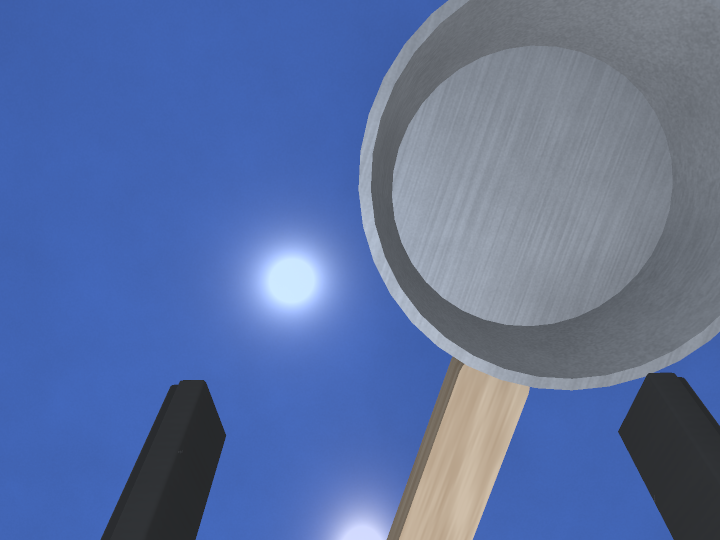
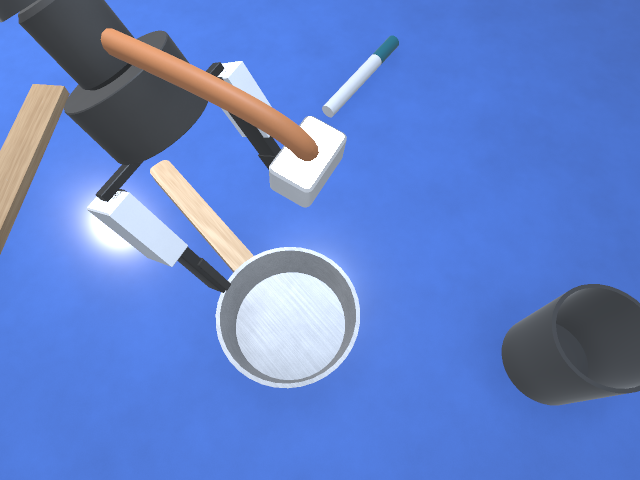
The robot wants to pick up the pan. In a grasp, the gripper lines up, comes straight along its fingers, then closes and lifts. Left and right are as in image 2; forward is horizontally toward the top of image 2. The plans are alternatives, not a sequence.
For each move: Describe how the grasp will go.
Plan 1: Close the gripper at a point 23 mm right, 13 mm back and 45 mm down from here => A finger hits the pan on the way in.
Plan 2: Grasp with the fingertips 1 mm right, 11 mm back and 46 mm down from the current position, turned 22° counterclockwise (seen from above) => A finger hits the pan on the way in.
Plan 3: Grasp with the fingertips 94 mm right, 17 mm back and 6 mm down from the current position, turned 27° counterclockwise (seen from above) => The fingers miss it, and close on air.
